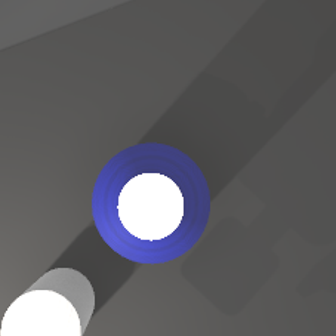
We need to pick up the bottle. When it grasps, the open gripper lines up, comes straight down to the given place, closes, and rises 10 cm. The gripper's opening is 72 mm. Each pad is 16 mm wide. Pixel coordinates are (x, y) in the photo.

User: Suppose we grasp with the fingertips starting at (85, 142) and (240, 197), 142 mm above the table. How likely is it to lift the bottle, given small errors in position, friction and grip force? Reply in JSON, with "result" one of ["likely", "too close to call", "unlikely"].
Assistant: {"result": "too close to call"}
